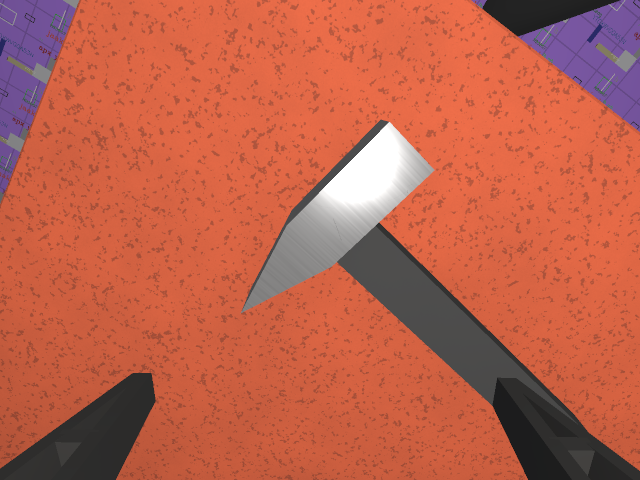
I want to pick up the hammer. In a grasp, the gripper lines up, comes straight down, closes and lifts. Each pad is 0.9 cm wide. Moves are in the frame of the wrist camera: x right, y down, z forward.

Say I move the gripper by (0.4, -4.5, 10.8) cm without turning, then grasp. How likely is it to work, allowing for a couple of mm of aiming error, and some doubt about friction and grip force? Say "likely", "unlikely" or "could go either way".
could go either way
